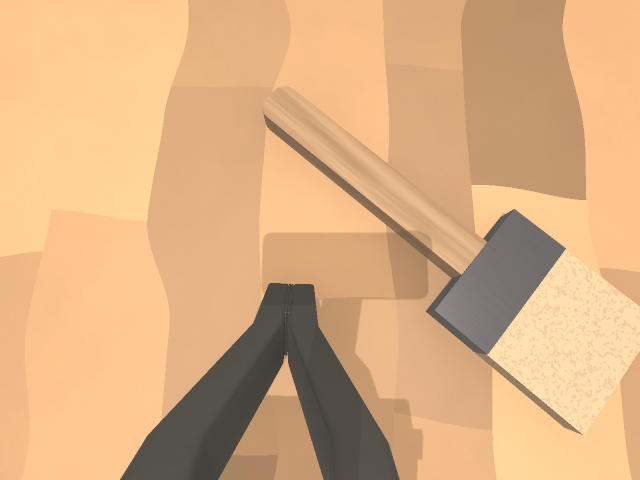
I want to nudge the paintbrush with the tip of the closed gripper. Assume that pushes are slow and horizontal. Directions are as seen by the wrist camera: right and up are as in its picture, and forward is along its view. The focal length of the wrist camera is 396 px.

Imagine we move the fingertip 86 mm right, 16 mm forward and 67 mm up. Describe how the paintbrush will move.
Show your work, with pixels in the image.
The push goes from (291, 303) to (484, 149).
In the image, it goes mostly right.
The center of mass is at (471, 262).
The push's line passes above the center of mass.
Pushing right, above the center of mass, turns it clockwise.
Answer: It slides, and turns clockwise by about 45° (seen from above).

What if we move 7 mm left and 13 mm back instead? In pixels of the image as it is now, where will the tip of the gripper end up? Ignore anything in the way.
(270, 309)
